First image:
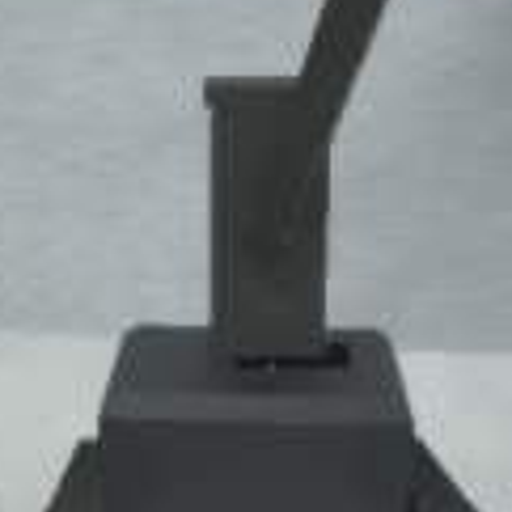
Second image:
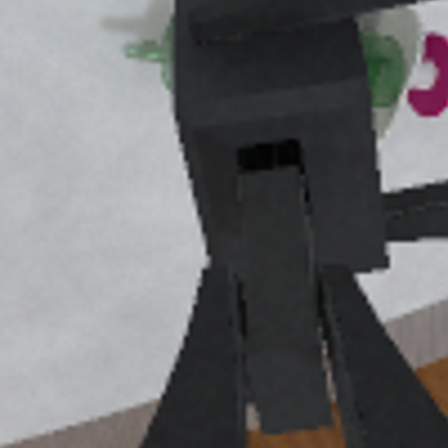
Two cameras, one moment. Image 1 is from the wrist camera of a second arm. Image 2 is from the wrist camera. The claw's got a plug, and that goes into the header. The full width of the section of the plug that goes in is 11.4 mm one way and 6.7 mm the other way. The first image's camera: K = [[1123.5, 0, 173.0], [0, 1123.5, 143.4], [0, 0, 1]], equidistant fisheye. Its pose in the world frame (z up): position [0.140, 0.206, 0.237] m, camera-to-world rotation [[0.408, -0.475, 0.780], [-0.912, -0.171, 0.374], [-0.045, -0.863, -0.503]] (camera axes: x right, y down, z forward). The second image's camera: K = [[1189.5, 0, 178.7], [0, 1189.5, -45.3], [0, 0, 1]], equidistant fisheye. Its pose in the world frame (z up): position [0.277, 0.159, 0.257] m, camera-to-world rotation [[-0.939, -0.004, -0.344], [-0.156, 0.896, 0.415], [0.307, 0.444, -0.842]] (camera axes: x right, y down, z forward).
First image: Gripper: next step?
Move the plug 2.7 mm right. Then slide it straight in.

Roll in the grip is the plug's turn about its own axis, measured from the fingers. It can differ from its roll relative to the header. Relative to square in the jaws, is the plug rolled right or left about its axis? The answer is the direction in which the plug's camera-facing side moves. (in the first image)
Right
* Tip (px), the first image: (266, 345)
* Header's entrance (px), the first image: (292, 354)
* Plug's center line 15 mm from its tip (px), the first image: (269, 203)
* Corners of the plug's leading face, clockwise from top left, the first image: (211, 332), (320, 334), (323, 359), (208, 357)
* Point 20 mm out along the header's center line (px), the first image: (298, 162)
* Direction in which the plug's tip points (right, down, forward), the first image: [0.00, 0.98, 0.20]
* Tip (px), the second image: (276, 205)
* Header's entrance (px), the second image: (274, 182)
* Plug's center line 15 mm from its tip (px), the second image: (283, 302)
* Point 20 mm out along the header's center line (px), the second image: (285, 314)
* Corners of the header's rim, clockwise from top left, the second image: (234, 147), (299, 137), (312, 216), (250, 225)
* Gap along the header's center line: 0.8 mm
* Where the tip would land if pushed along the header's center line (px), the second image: (275, 200)
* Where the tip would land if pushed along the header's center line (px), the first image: (265, 353)
